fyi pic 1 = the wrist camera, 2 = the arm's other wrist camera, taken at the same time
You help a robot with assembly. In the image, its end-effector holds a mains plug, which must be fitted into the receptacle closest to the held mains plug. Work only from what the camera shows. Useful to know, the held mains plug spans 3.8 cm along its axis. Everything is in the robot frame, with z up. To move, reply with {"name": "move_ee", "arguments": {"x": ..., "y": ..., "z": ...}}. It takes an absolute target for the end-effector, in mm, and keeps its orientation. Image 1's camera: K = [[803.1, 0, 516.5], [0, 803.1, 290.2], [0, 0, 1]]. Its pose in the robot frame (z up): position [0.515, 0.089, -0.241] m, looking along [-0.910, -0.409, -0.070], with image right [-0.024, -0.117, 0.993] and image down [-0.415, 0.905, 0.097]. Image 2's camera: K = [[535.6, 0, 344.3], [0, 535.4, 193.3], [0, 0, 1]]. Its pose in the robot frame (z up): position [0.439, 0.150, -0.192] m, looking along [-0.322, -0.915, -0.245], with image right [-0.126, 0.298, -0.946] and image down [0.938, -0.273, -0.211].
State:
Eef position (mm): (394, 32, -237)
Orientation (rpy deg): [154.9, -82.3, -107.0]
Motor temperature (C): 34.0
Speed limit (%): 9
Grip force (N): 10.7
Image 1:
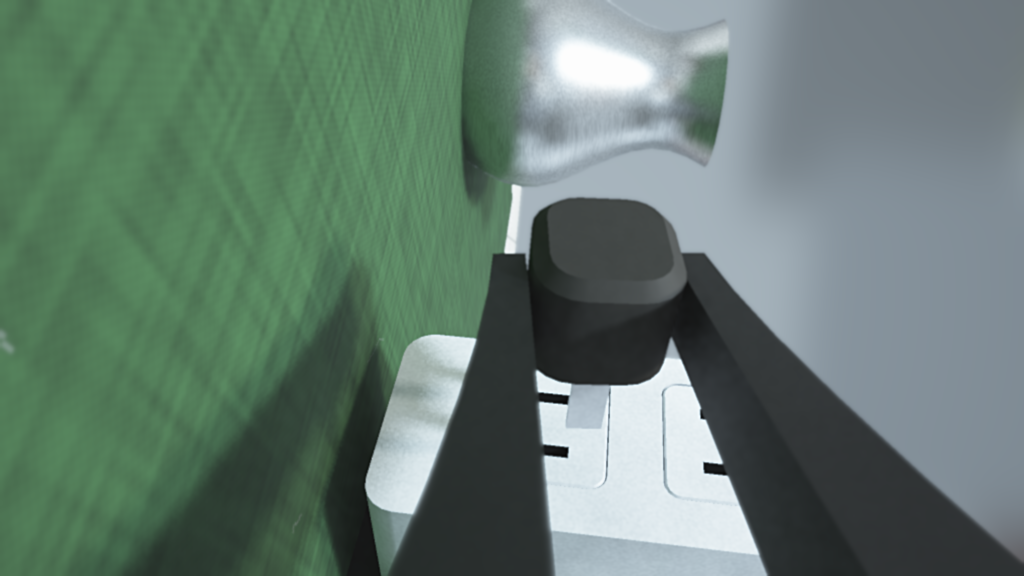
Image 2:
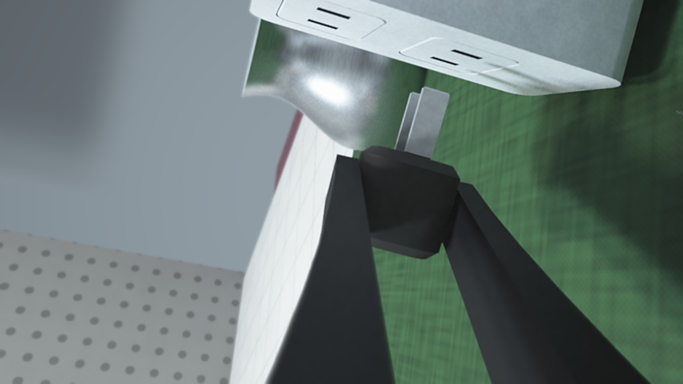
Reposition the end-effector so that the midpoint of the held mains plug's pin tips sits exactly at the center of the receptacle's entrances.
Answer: {"name": "move_ee", "arguments": {"x": 384, "y": 35, "z": -242}}
